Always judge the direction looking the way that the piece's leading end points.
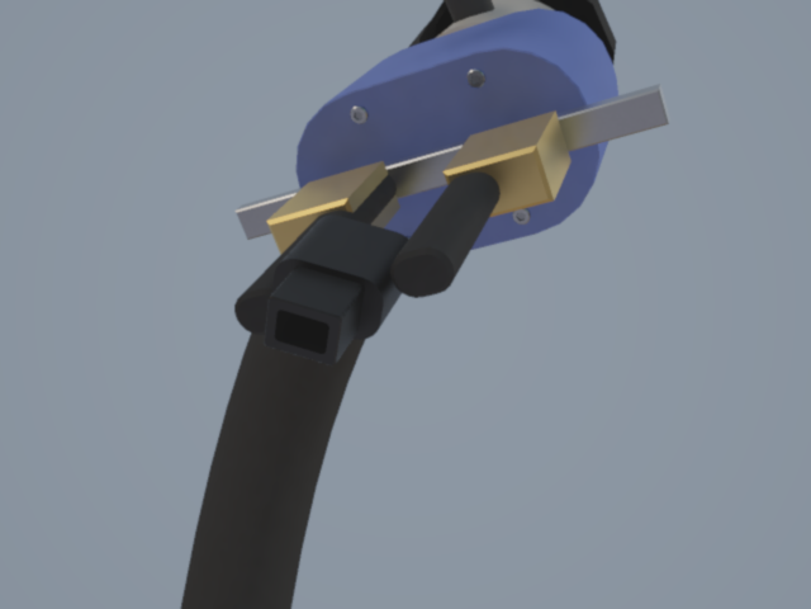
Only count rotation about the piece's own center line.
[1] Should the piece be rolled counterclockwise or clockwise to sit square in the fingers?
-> clockwise
